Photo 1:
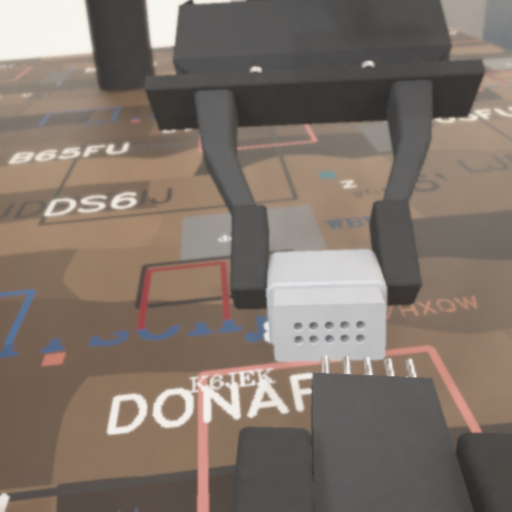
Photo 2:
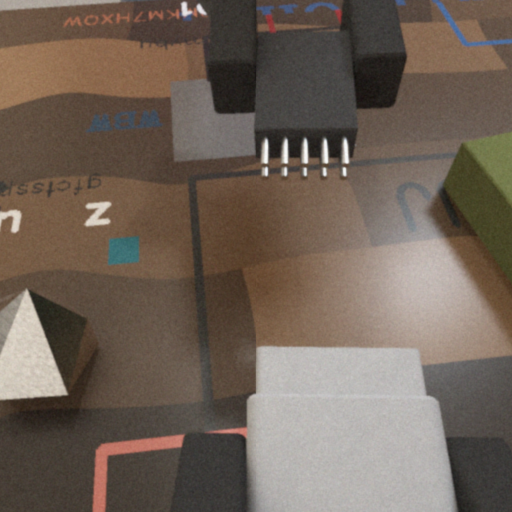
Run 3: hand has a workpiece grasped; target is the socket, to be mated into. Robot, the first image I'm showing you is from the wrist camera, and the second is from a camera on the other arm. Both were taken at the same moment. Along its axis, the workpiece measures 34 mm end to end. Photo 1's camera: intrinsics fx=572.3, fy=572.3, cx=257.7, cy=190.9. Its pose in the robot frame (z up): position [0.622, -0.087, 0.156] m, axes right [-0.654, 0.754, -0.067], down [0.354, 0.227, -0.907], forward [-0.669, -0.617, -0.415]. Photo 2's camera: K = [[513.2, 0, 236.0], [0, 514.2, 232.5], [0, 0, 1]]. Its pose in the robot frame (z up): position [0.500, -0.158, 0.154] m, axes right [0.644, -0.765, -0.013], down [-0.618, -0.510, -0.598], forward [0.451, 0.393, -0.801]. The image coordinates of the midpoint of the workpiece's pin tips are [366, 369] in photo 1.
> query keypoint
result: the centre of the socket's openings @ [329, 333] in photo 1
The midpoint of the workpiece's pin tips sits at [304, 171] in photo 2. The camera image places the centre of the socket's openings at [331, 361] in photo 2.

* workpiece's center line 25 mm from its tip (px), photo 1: [384, 493]
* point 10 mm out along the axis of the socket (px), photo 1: [332, 359]
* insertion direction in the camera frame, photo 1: [0.04, -0.32, 0.94]
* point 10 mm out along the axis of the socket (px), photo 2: [327, 306]
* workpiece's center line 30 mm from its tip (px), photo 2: [303, 59]
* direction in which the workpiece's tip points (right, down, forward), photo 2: [-0.06, 0.84, -0.53]
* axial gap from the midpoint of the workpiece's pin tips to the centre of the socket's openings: 30.3 mm
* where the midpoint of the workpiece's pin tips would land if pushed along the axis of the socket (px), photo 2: [314, 336]
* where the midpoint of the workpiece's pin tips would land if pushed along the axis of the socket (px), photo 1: [347, 283]
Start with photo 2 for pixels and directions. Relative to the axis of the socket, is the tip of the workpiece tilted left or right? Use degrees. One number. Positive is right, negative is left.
-2
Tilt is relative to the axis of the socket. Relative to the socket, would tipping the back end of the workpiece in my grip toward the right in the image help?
No
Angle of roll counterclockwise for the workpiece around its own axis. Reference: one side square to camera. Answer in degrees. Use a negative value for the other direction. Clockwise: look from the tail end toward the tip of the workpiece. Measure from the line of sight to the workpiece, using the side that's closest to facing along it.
3
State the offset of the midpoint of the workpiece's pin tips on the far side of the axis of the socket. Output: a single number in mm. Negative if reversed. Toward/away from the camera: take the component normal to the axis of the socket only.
-12.8
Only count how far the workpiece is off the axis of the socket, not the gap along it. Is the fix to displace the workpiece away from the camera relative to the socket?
Yes
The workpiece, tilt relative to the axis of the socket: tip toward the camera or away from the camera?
toward
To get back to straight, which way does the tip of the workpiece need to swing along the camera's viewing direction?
Away from the camera
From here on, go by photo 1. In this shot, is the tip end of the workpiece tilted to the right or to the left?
It's tilted to the right.
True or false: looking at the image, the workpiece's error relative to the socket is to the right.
True
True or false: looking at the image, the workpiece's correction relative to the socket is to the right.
False
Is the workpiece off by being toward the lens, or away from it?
Toward the lens, 11.7 mm.
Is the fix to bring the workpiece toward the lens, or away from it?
Away from the lens, 11.7 mm.
